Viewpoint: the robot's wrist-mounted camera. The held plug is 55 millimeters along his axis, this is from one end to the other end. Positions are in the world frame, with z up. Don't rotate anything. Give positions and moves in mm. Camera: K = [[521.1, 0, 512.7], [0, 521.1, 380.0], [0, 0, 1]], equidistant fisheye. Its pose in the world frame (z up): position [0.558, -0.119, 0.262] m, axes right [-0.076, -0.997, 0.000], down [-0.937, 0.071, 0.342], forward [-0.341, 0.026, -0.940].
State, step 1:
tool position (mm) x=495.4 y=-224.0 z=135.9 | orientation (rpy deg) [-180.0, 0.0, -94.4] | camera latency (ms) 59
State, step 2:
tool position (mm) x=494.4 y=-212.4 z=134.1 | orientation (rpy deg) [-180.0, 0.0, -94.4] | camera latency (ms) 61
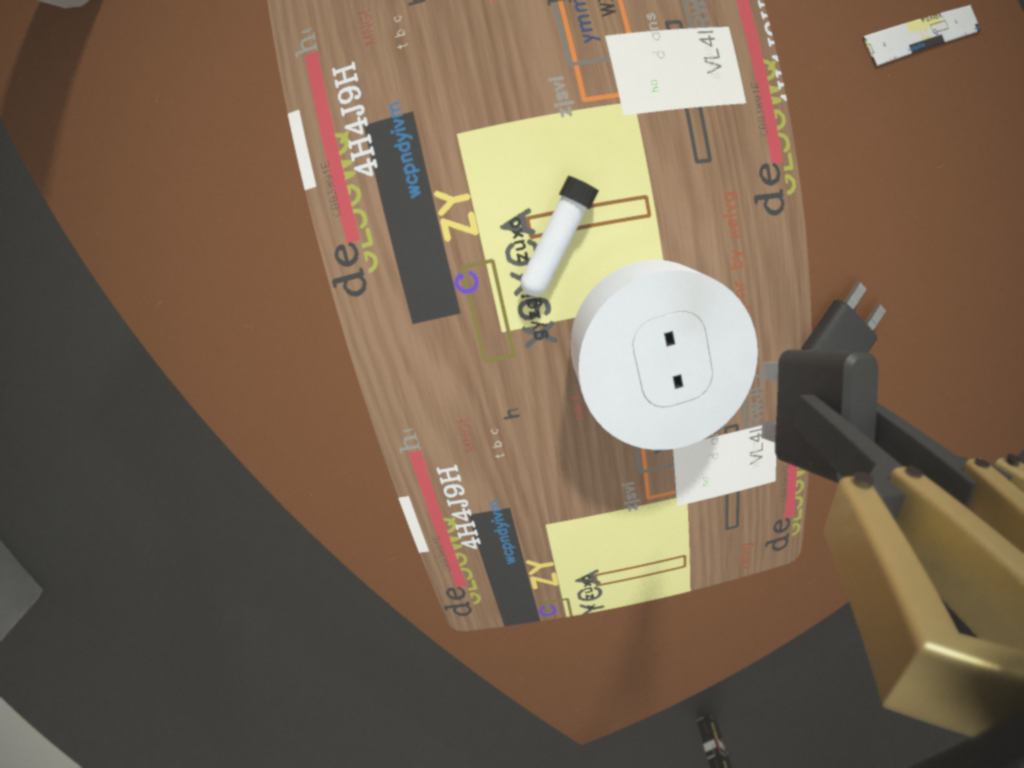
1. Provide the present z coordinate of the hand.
134.1 mm
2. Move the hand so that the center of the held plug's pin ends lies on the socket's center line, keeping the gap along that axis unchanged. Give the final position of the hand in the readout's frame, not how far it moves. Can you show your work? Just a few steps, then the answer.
Now at x=494.4 y=-212.4 z=134.1
Move by x=-2.9 y=19.1 z=0.0
x: 494.4 - 2.9 = 491.5
y: -212.4 + 19.1 = -193.3
z: 134.1 + 0.0 = 134.1
=> x=491.5 y=-193.3 z=134.1
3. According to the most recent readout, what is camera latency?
61 ms
